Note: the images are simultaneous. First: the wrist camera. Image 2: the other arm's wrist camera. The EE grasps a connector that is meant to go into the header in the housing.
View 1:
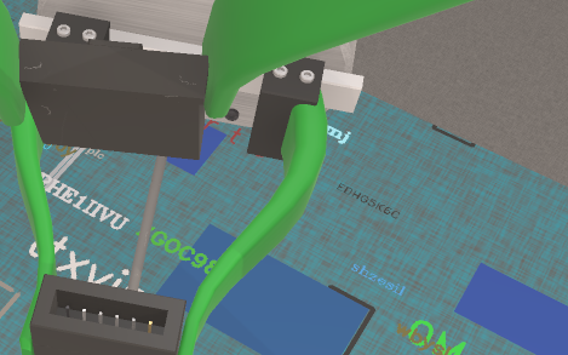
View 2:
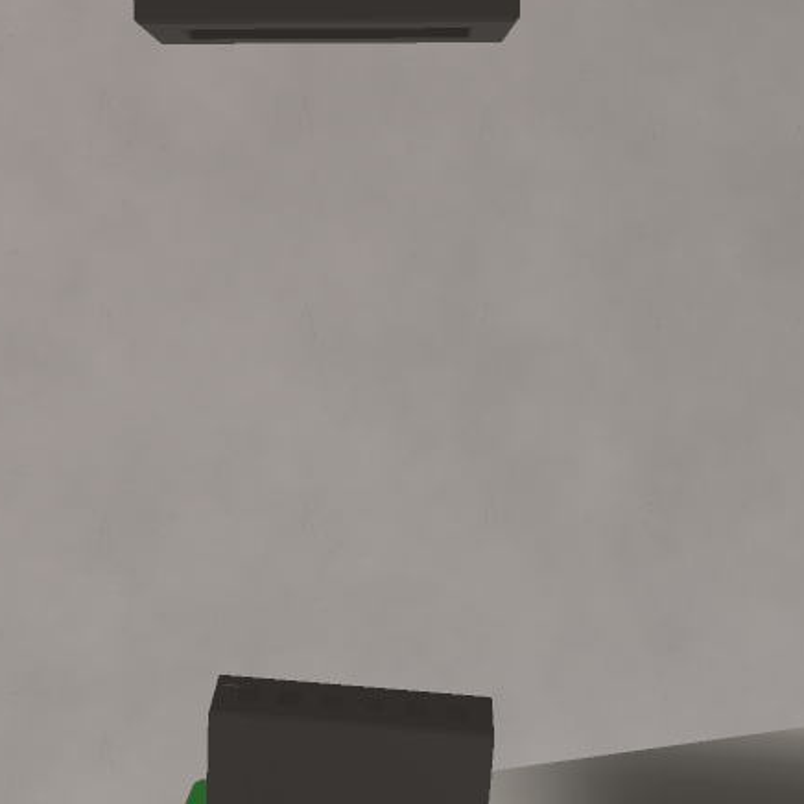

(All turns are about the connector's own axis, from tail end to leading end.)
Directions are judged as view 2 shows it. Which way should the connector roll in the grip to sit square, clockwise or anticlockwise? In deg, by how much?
10.8° clockwise

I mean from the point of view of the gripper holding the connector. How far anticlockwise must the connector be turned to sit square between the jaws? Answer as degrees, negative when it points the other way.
10.8

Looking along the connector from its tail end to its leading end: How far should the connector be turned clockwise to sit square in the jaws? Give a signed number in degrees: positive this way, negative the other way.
-10.8
